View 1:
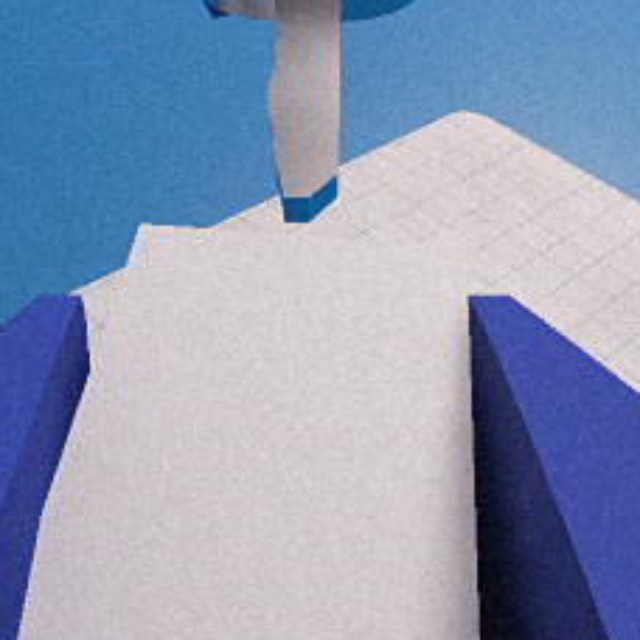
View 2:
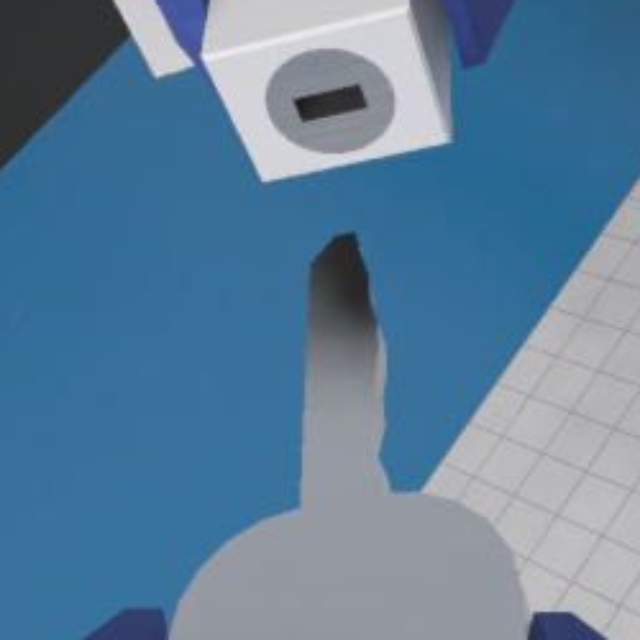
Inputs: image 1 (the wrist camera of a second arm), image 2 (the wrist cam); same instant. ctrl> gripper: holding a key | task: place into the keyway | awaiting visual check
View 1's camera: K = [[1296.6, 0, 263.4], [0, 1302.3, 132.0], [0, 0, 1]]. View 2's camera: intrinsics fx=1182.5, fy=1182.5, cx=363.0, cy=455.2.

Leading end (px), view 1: (296, 209)
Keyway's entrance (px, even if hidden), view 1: (300, 333)
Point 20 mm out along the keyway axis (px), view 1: (323, 163)
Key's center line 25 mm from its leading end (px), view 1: (305, 30)
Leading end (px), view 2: (348, 244)
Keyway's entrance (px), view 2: (330, 103)
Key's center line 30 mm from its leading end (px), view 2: (347, 522)
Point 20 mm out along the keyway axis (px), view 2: (320, 261)
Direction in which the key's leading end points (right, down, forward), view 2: [0.00, -0.76, 0.65]
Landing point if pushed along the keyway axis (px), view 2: (354, 116)
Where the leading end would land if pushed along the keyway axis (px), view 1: (272, 356)
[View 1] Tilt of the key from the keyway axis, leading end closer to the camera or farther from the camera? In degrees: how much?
Farther, 5°
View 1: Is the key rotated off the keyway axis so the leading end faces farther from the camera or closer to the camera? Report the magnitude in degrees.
Farther, 5°
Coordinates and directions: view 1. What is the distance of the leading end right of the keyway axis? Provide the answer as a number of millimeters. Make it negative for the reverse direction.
-1.5
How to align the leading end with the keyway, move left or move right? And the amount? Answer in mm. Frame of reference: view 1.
Right, 1.5 mm
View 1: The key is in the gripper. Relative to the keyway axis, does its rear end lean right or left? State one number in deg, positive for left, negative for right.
4
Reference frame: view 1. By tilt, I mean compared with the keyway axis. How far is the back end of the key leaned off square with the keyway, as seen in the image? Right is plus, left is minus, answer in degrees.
-4°
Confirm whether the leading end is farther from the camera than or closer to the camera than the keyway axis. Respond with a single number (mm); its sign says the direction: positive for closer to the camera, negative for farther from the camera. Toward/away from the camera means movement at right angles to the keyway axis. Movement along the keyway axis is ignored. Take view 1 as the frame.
-2.2
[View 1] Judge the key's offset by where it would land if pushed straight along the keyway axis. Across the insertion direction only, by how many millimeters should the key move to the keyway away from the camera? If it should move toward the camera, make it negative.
-2.2 mm
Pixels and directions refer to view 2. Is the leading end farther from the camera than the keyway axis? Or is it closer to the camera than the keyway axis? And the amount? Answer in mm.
Farther, 1.3 mm
